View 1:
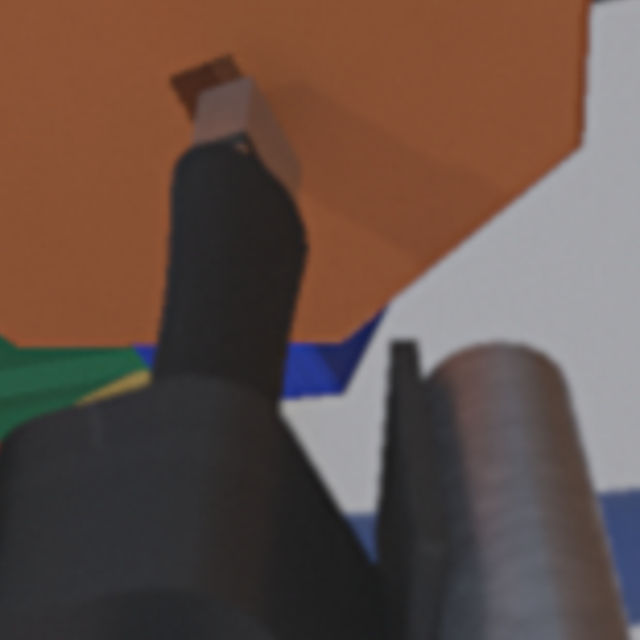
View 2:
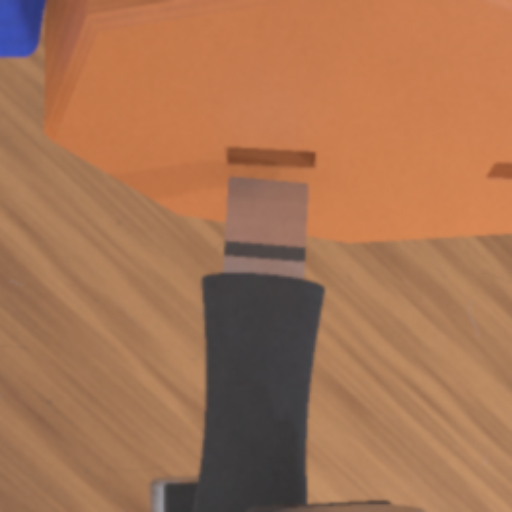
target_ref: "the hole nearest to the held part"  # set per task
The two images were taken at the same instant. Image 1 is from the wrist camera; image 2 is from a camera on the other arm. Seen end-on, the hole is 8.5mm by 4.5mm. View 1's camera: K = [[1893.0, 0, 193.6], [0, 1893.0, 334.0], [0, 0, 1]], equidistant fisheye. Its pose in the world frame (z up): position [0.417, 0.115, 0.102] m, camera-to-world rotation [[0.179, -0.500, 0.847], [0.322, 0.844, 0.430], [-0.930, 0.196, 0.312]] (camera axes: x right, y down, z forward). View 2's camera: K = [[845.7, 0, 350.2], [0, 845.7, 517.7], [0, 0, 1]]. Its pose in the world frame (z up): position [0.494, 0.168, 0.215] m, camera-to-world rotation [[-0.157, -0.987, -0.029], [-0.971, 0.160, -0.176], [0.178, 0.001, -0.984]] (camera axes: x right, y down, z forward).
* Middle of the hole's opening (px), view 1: (227, 117)
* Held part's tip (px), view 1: (251, 127)
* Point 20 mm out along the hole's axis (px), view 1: (210, 310)
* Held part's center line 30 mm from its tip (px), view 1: (208, 467)
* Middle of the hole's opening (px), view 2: (270, 158)
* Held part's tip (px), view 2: (269, 186)
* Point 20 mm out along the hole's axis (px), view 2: (265, 371)
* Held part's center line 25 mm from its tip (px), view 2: (255, 444)
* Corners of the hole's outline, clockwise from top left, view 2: (223, 146), (315, 152), (314, 169), (227, 164)
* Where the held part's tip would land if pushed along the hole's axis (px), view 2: (269, 165)
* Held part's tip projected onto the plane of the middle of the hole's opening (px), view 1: (253, 109)
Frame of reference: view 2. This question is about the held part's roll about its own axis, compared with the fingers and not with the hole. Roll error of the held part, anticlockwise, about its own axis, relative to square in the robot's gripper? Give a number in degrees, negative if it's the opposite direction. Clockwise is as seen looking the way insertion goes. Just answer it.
+25.9
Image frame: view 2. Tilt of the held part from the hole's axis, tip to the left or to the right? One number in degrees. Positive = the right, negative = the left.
+1.7
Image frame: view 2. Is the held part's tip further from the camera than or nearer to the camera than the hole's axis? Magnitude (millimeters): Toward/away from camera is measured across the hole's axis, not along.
Further, 1.8 mm
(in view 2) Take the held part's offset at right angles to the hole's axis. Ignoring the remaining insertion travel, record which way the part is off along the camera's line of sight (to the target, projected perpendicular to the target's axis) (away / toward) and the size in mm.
Away, 1.8 mm
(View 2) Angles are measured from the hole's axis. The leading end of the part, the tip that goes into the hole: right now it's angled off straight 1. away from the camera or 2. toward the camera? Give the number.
1
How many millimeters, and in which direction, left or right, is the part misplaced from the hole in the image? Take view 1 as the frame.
1.6 mm, right
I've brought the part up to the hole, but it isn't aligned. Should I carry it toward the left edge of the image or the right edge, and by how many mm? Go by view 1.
The left edge, 1.6 mm
